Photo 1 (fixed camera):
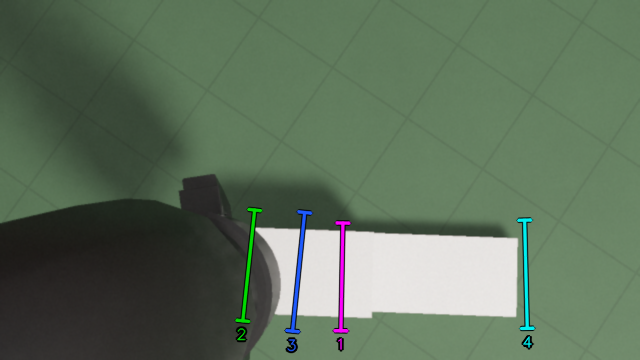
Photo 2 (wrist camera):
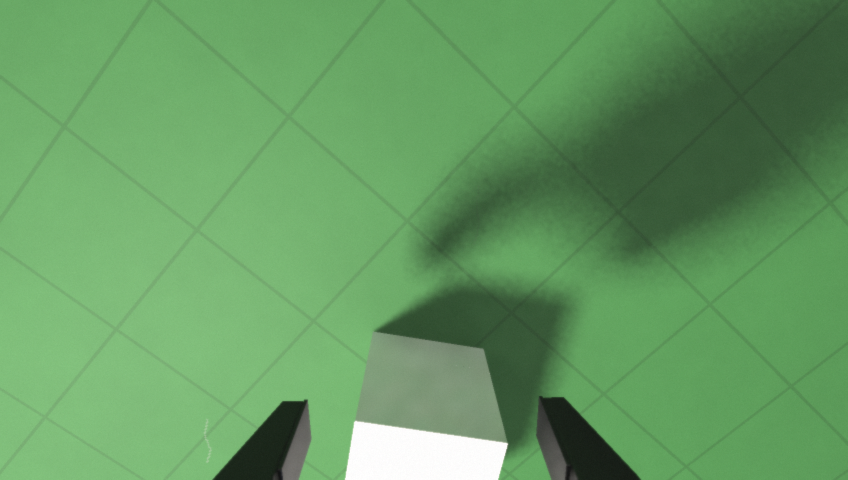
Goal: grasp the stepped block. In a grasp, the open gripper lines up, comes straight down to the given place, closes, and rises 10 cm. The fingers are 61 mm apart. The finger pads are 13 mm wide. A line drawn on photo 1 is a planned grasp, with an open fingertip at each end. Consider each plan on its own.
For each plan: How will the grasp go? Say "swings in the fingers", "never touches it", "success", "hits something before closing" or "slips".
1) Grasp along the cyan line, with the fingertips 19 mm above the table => never touches it
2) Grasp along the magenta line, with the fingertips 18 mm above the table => success
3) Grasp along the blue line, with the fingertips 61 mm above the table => never touches it
